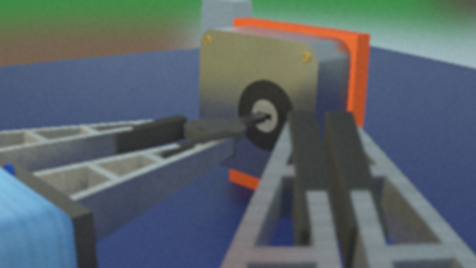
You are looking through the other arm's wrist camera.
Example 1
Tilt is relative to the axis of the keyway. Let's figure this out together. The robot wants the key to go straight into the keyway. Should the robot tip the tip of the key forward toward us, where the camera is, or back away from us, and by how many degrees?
Forward toward us, 4 degrees.

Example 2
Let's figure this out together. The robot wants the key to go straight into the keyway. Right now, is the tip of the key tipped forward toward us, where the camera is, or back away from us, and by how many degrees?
Back away from us, 4 degrees.
